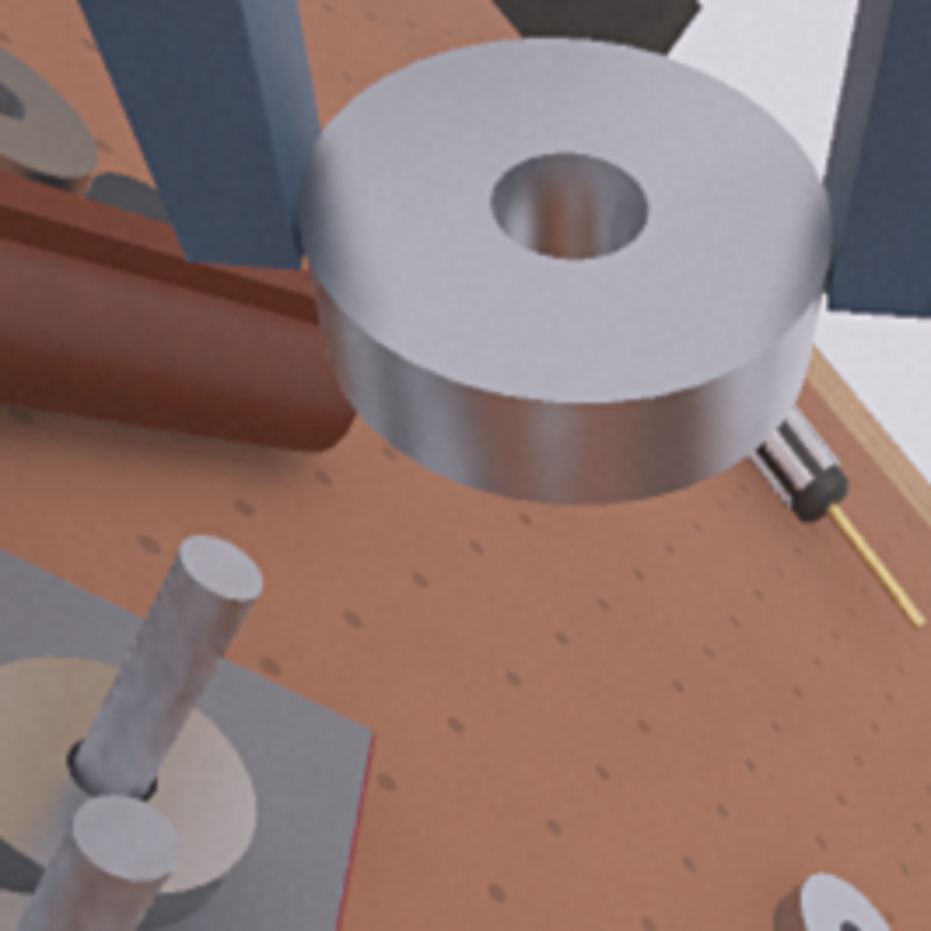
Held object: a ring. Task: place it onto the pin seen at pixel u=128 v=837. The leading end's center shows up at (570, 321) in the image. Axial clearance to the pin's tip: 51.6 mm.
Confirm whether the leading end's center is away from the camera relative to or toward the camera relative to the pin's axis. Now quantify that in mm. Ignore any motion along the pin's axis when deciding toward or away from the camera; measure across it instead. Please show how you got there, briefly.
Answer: Leading end at (570, 321), pin at (128, 837)
Gap along the axis ≈ 51.6 mm
Pushed straight on, it lands at (290, 743)
Its miss has a component of 162.2 px away from the camera
Scale that way ≈ 7.53 px/mm
Offset = 162.2 / 7.53 = 21.5 mm
Final answer: 21.5 mm away
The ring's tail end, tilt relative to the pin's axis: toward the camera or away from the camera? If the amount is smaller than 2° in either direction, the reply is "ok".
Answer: toward
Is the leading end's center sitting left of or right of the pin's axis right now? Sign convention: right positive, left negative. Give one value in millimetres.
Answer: 7.6
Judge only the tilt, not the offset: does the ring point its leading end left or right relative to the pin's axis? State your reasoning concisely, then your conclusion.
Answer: Leading end at (570, 321)
10 mm back along its center line: (570, 195)
If it were straight, that would be at (647, 204)
The difference has a component of 72.0 px left
At about 15.43 px/mm, that's 72.0 / 15.43 = 4.7 mm
Its tail end leans asin(4.7 / 10) = 28° that way, so its leading end points right
Final answer: right
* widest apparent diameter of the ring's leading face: 486 px
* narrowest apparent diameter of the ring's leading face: 344 px
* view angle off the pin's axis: 41°
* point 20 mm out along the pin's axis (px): (214, 687)
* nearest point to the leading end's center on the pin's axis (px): (408, 353)
